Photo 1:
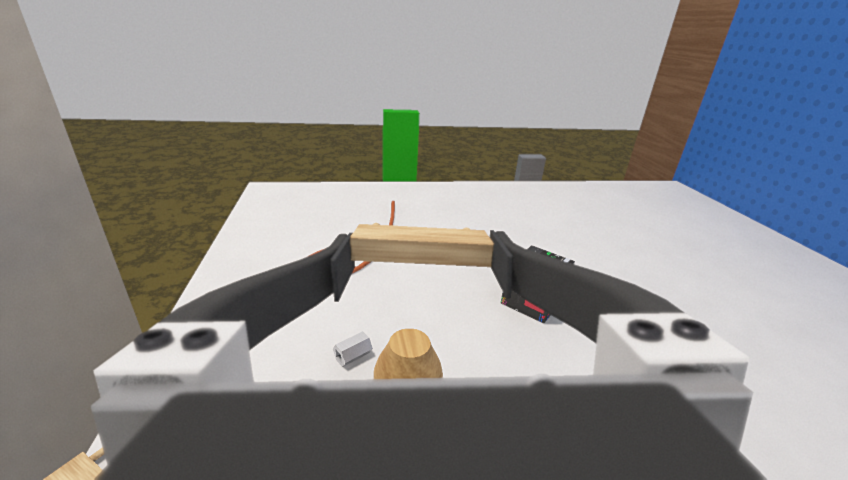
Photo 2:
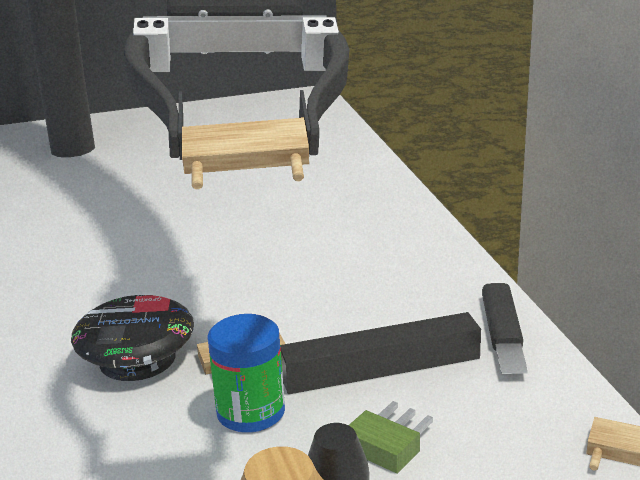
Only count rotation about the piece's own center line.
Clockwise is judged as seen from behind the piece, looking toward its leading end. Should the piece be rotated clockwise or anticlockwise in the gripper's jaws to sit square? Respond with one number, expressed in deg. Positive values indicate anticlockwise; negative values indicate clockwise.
4
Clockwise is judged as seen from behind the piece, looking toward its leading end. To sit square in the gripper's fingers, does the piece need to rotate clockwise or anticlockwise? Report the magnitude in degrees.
Anticlockwise, 4°
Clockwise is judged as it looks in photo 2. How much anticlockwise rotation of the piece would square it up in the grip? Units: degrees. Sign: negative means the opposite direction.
-4
